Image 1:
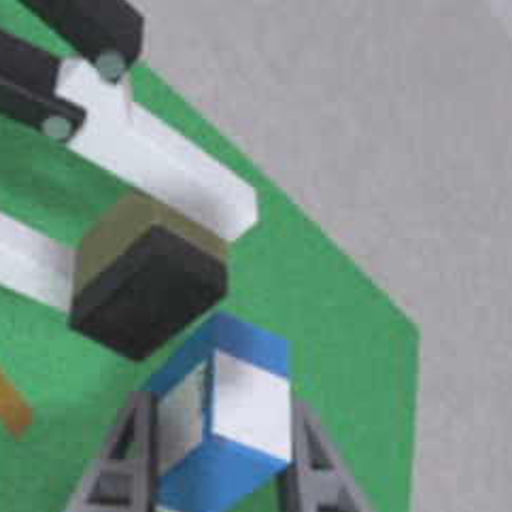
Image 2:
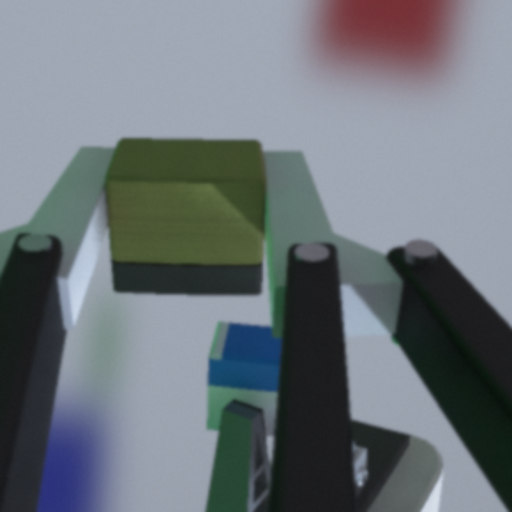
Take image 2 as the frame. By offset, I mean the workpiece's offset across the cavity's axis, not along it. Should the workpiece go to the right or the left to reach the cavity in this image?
The left

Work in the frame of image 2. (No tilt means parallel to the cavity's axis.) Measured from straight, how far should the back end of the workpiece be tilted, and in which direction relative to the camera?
1.9°, away from the camera

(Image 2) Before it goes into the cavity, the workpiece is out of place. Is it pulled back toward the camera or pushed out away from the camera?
Pushed out
